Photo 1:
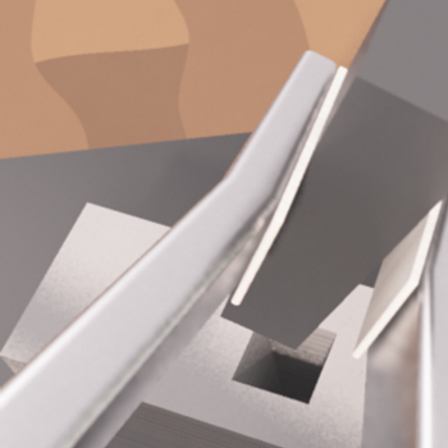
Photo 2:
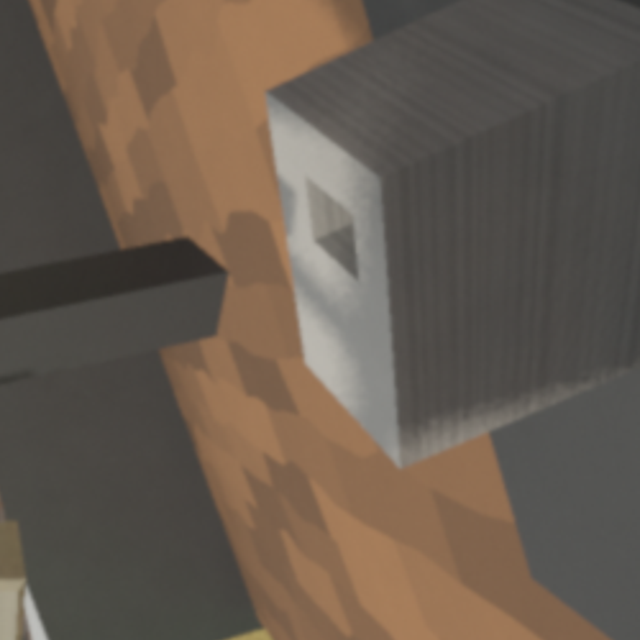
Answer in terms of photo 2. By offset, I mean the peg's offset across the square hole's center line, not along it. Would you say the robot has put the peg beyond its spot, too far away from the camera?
No
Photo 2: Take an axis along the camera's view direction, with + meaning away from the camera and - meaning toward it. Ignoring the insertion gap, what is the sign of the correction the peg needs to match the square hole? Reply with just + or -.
+
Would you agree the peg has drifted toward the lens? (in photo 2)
Yes
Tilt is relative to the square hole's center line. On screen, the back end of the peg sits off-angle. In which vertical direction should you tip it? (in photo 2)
Down
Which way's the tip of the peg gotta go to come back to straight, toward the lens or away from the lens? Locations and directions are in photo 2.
Toward
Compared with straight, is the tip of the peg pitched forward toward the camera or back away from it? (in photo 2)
The tip is pitched back away from the camera.
